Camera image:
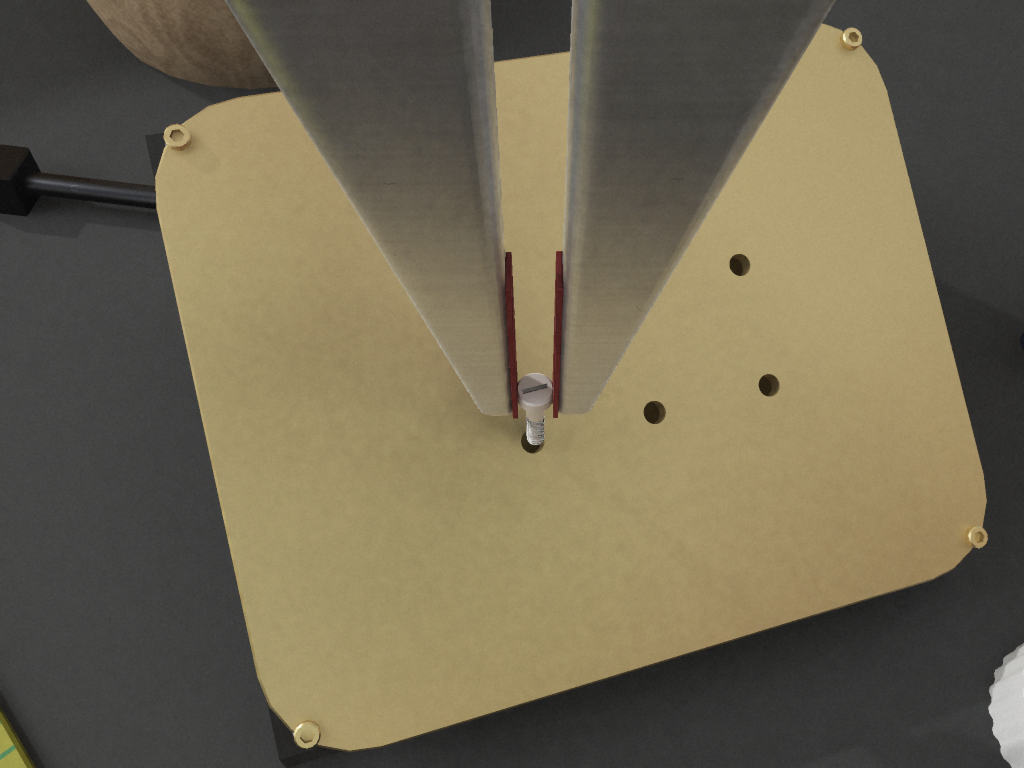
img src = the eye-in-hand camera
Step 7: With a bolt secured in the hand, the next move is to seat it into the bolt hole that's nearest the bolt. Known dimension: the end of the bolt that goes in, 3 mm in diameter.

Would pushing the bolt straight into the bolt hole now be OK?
Not yet. Tilt the bolt's tail end 12° right and 24° toward the bottom of the picture, pivoting on its tip. Move the bolt 1 mm toward the bottom of the picture. Then push it straight in.
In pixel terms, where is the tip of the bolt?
(535, 437)
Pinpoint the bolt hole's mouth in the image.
(532, 441)
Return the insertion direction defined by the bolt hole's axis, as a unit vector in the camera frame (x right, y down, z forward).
[-0.19, 0.09, 0.98]
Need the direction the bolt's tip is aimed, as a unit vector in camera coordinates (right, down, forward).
[0.03, 0.48, 0.88]
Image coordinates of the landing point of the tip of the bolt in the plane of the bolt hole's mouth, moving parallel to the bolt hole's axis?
(533, 437)
